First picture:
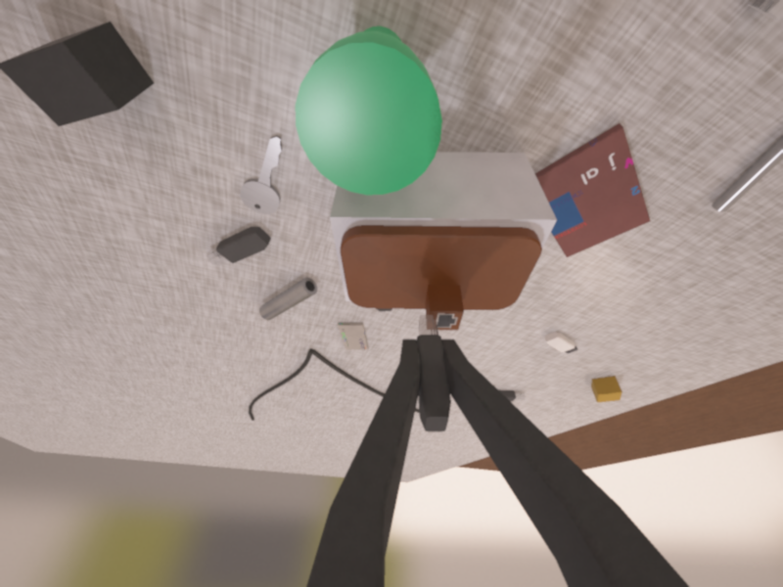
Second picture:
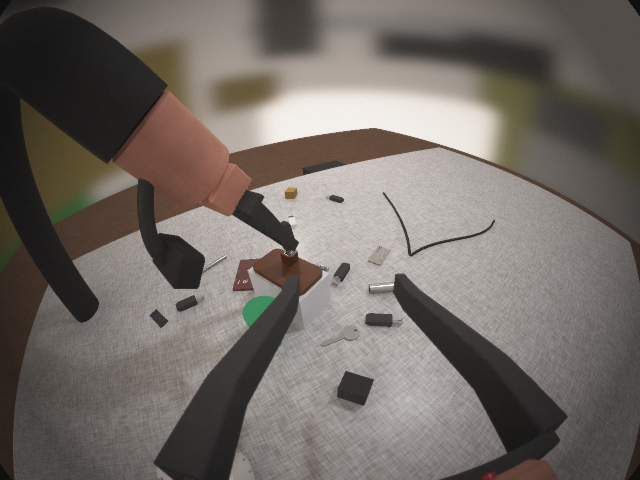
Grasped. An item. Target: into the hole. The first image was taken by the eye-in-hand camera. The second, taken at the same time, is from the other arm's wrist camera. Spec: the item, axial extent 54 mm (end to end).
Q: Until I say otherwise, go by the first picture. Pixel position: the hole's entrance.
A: (444, 320)
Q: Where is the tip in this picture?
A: (425, 322)
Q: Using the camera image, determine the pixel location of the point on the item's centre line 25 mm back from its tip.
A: (429, 362)
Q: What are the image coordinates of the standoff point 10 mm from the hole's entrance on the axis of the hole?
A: (446, 337)
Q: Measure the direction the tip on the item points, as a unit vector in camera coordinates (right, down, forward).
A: [0.00, -0.67, 0.74]
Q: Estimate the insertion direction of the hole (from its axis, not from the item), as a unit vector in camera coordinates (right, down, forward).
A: [0.02, -0.78, 0.62]
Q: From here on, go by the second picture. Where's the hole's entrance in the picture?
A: (288, 252)
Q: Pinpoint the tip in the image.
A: (292, 254)
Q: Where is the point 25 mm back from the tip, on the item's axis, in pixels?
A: (288, 241)
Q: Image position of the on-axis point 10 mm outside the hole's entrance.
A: (287, 246)
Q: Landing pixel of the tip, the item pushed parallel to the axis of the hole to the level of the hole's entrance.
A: (293, 255)
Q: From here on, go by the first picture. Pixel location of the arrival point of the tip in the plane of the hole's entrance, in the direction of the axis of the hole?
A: (425, 317)
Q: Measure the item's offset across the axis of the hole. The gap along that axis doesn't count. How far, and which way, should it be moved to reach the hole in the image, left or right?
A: 10 mm right
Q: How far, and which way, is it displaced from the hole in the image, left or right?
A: 10 mm left
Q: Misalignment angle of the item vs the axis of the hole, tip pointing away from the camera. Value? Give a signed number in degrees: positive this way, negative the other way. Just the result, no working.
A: 9.3
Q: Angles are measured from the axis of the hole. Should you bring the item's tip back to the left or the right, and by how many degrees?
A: The right, 2.6°
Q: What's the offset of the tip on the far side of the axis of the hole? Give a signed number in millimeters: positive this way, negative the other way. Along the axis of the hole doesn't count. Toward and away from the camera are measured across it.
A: -4
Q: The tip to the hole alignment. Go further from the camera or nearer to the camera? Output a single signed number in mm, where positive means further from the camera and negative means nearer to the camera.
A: 4
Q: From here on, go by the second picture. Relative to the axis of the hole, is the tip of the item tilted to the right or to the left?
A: Right
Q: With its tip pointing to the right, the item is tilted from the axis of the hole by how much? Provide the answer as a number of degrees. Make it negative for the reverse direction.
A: 7.9
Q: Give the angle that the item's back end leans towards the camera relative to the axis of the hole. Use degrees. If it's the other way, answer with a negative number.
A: 5.6
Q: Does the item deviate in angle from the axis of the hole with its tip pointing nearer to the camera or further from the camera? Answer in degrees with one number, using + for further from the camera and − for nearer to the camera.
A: 5.6
